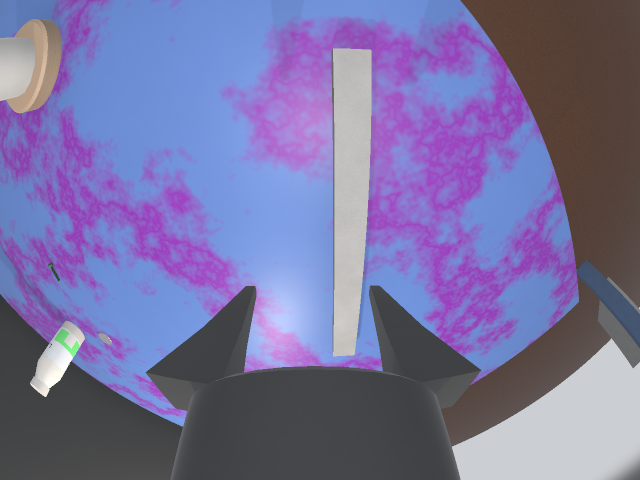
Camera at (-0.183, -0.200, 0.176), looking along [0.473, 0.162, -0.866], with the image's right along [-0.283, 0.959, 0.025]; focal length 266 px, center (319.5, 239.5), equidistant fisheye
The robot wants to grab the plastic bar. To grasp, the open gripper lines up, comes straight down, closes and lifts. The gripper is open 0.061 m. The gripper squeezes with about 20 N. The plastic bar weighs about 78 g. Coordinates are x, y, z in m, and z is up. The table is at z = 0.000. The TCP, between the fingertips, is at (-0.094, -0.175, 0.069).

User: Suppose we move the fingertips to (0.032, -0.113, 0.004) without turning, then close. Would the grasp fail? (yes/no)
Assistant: no

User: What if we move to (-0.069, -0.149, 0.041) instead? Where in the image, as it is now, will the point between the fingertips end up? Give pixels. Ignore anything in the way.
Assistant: (339, 297)

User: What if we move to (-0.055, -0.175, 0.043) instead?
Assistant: (296, 306)

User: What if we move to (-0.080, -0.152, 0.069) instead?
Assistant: (343, 314)

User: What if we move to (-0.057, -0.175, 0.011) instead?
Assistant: (299, 276)

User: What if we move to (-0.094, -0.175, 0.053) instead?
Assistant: (312, 271)

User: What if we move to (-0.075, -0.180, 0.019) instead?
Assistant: (298, 262)

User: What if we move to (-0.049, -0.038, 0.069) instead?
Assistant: (459, 357)

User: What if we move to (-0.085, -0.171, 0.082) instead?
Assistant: (315, 320)
